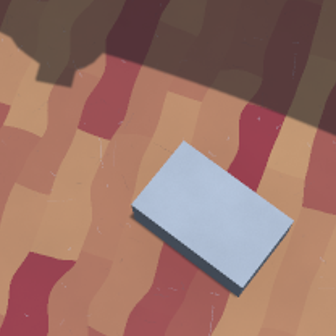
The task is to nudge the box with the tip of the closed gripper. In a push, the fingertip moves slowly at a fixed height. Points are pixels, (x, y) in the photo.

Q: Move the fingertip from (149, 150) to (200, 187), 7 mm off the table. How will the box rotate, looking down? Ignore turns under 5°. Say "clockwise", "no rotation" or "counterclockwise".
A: clockwise
